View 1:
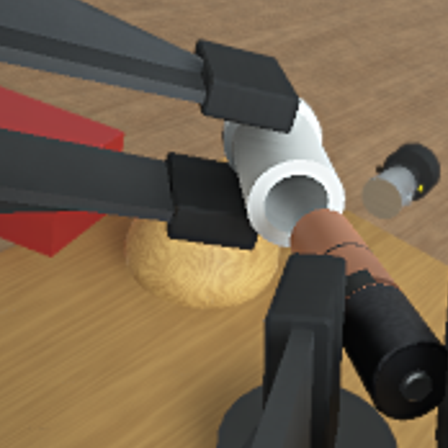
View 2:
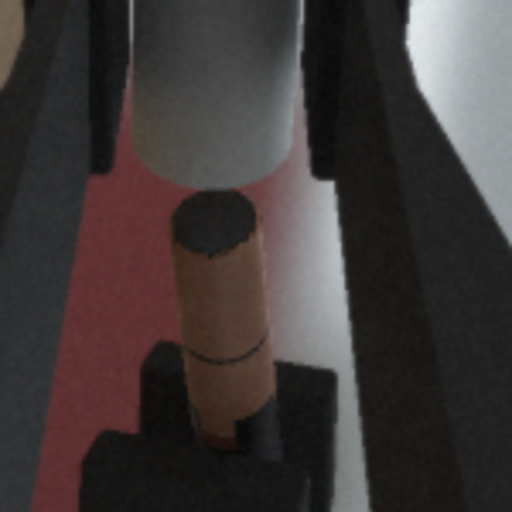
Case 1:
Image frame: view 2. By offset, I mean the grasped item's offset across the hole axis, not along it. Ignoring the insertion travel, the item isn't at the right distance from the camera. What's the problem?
It's too far from the camera.
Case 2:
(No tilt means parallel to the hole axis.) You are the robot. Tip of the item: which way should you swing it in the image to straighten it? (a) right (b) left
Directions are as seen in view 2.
a
